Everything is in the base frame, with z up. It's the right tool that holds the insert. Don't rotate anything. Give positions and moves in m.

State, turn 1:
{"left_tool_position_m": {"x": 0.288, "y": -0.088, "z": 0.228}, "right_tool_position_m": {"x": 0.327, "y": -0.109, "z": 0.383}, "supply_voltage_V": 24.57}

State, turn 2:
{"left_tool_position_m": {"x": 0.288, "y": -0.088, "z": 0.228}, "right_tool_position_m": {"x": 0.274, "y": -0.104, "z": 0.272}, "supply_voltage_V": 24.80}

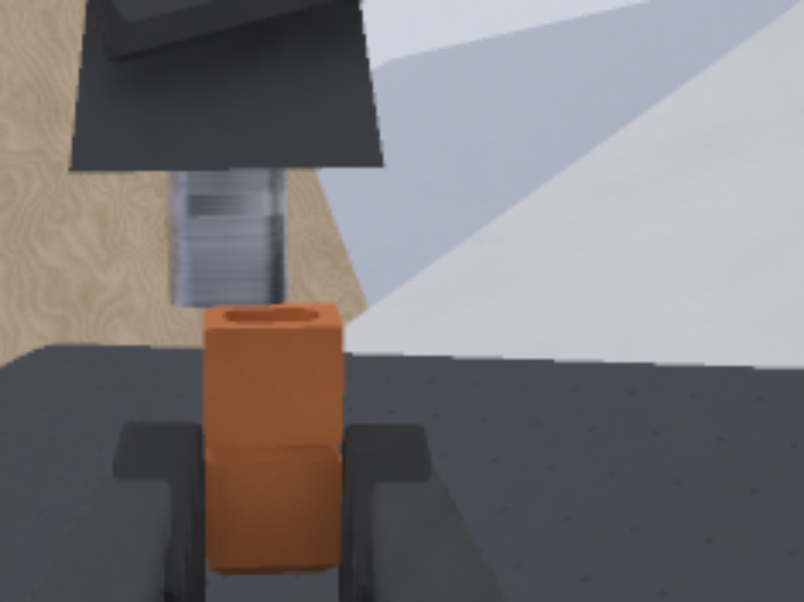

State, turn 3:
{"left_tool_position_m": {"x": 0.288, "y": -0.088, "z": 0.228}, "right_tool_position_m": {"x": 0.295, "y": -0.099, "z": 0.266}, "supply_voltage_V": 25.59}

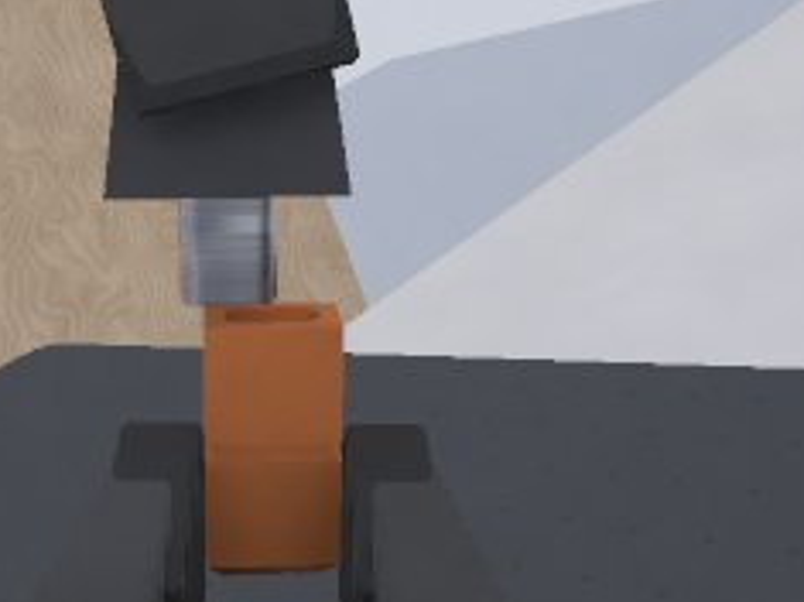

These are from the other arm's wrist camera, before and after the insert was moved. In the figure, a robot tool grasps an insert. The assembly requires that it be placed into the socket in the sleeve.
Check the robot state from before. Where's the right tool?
{"x": 0.295, "y": -0.099, "z": 0.266}
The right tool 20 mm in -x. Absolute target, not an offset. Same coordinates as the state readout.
{"x": 0.275, "y": -0.099, "z": 0.266}
